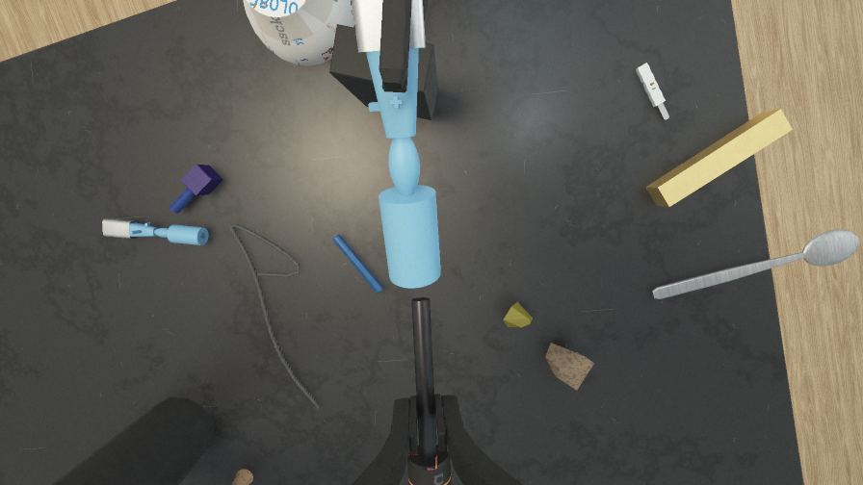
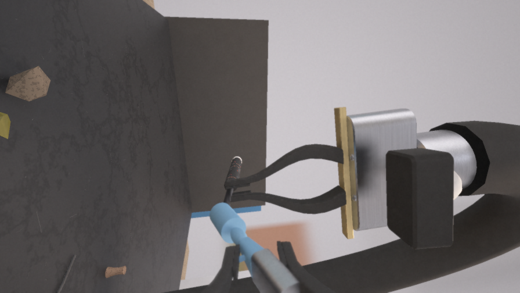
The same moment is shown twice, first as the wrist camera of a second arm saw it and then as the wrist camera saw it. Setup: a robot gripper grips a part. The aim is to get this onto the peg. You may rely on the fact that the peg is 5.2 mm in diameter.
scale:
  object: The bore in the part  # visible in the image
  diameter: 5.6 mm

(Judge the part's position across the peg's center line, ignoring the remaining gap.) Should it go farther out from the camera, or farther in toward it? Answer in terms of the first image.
Farther in toward the camera, 3 mm.
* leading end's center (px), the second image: [220, 213]
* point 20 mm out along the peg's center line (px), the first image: [417, 228]
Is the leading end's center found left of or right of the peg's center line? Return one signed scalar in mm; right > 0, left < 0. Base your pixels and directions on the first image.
-1
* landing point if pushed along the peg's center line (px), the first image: [416, 297]
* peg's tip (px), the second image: [225, 206]
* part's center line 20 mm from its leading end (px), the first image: [408, 210]
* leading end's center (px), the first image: [415, 274]
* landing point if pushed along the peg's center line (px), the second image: [221, 209]
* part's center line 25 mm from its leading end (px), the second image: [234, 230]
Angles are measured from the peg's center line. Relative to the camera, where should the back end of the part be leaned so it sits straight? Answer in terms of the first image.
Away from the camera
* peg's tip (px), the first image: [420, 299]
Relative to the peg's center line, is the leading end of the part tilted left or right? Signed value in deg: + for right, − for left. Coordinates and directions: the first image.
2
